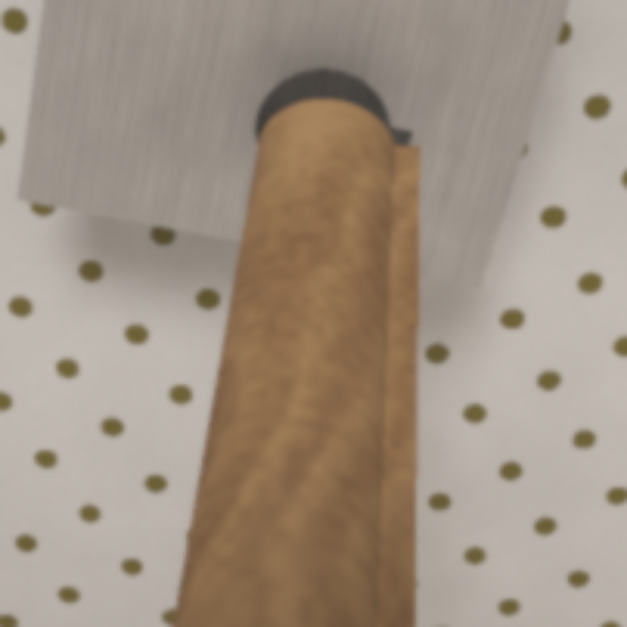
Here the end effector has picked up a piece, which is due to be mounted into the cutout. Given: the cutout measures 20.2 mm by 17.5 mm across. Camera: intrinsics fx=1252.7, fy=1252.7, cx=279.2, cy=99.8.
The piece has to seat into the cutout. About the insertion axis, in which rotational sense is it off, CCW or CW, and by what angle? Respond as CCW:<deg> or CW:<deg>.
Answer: CCW:10.8
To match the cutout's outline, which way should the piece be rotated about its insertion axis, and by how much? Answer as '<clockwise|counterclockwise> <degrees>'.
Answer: clockwise 10.8
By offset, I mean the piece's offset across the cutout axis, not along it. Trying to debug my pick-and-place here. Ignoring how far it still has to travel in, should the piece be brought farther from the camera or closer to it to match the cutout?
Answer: Farther
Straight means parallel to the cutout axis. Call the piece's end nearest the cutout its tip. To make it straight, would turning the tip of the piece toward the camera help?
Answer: No
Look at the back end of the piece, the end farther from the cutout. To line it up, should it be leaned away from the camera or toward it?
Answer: Toward it
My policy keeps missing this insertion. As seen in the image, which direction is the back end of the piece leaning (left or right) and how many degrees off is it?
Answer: Left, 4.8 degrees
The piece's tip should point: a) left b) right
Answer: a
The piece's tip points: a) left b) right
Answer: b
